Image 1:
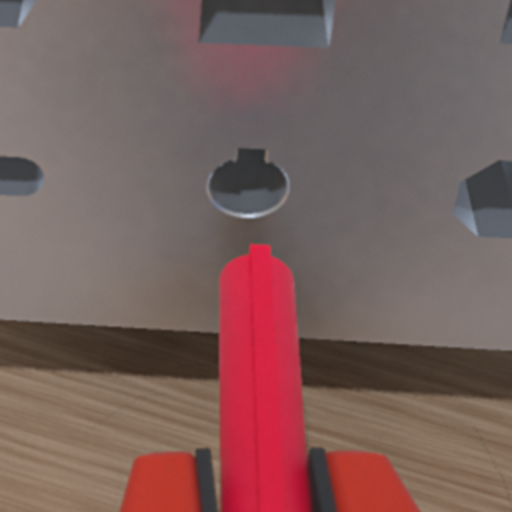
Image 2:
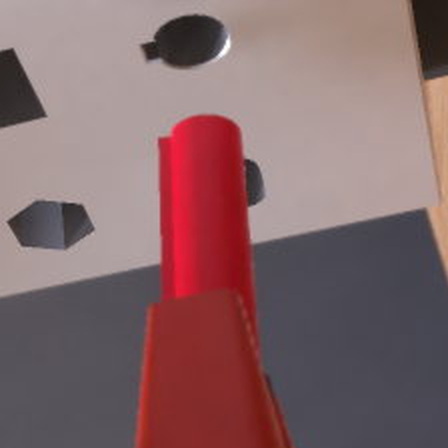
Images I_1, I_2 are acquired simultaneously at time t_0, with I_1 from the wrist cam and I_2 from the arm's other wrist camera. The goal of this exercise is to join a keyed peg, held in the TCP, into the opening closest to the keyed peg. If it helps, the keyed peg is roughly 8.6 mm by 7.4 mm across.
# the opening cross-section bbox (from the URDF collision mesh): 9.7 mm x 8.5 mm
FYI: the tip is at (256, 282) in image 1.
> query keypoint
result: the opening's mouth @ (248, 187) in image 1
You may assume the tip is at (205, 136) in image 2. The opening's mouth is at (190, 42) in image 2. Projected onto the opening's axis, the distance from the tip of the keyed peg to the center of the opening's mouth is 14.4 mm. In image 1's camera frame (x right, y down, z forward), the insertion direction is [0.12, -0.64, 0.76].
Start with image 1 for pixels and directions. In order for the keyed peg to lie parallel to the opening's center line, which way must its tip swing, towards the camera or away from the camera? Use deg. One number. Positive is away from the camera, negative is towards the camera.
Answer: -6
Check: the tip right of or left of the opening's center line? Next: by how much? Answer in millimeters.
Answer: 0.4 mm right
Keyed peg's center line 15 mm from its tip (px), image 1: (260, 390)
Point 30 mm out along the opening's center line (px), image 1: (256, 407)
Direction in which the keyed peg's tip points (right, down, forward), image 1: [0.13, -0.55, 0.82]
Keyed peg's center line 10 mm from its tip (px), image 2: (210, 214)
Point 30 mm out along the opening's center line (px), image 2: (231, 260)
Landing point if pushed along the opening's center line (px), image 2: (188, 40)
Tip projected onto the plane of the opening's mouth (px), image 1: (252, 186)
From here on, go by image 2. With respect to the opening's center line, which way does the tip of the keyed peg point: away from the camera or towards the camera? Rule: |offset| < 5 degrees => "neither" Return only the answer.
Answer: neither
